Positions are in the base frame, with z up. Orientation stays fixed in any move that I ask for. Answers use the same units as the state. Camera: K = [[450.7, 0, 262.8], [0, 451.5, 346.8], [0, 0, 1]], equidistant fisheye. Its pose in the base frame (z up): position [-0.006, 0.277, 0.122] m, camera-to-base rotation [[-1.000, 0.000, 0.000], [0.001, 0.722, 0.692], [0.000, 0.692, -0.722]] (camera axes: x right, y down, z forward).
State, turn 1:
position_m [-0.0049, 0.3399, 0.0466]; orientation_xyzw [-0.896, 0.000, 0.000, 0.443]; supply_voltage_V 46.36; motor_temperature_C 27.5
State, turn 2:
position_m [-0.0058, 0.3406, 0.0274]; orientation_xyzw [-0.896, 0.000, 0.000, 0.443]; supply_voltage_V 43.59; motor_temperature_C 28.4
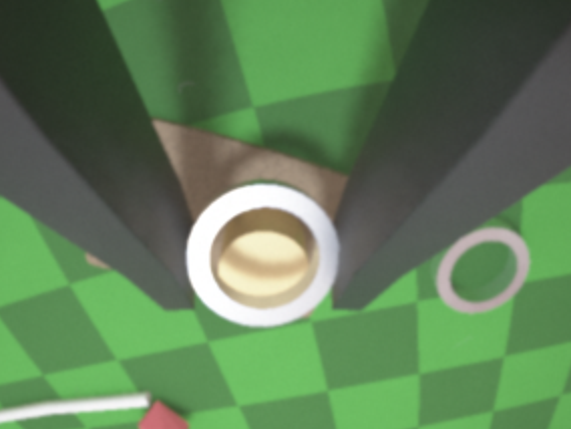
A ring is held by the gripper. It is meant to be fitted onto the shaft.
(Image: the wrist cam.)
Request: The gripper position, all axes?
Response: [-0.0058, 0.3406, 0.0274]

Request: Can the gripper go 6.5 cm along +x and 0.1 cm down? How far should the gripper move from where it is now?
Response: [0.0650, 0.0000, -0.0010]
